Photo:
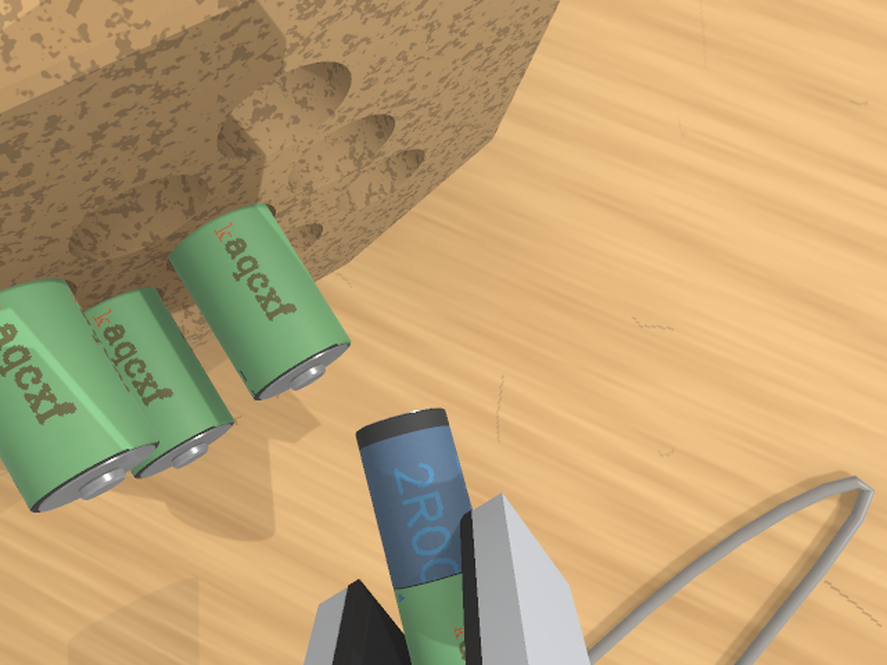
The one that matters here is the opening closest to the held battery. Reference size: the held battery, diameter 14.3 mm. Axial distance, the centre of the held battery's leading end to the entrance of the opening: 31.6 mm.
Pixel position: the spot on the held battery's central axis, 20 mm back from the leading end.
(433, 549)
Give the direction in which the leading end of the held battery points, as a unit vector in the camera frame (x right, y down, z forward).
[-0.26, -0.94, 0.21]
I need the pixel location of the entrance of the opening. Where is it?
(278, 252)
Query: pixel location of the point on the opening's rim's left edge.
(234, 279)
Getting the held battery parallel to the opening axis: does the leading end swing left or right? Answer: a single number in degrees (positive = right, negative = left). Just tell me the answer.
-17.3
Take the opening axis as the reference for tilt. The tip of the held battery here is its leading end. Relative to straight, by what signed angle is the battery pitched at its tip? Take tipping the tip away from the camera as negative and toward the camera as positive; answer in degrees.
-5.5°
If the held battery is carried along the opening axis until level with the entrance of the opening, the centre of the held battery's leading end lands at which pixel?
(293, 249)
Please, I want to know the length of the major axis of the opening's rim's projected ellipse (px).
103
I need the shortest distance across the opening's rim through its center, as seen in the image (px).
29
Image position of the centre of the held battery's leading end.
(399, 419)
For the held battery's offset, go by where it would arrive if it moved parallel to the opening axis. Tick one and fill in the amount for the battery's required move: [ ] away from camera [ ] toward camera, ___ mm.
Toward camera, 2.5 mm
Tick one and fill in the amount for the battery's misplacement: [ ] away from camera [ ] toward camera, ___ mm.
Away from camera, 2.5 mm
